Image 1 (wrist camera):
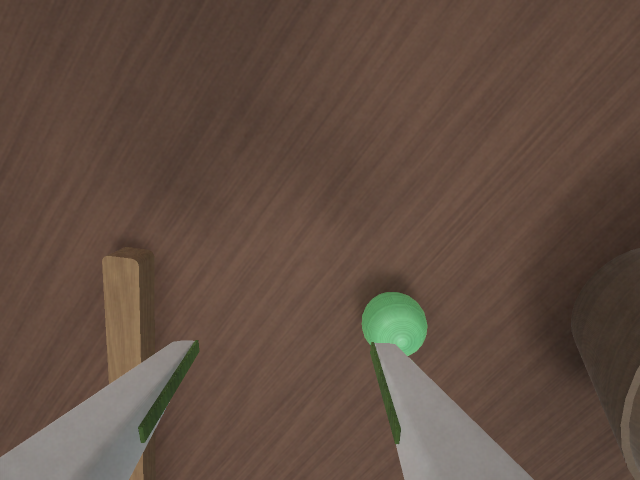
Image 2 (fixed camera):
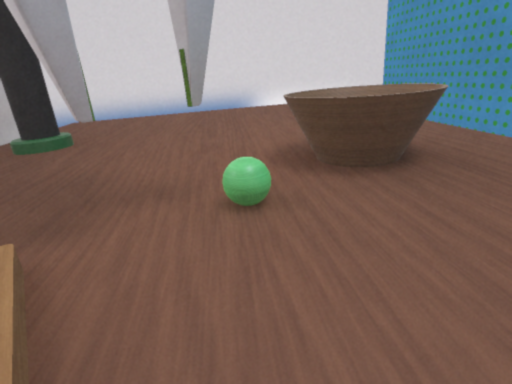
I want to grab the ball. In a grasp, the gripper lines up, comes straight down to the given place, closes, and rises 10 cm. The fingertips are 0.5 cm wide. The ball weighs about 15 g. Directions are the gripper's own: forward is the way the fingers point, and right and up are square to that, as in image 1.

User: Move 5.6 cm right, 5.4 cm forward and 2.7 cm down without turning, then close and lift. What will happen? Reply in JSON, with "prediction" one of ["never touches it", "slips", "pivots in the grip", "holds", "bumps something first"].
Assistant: {"prediction": "holds"}

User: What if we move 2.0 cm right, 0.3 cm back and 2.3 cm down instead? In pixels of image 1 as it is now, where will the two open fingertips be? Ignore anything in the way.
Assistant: [256, 404] and [421, 405]

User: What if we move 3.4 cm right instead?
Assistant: [294, 346] and [463, 348]

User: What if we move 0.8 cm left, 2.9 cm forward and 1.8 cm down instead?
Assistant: [208, 341] and [339, 343]

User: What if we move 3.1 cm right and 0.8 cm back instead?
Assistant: [283, 360] and [465, 362]
